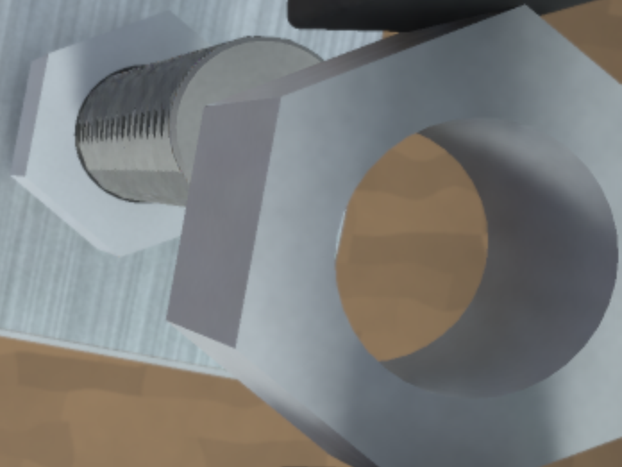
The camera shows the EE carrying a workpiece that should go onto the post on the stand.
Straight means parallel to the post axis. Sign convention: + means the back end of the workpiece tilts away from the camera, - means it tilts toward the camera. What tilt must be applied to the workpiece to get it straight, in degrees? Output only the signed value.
-3
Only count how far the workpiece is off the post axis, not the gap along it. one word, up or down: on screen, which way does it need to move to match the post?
up
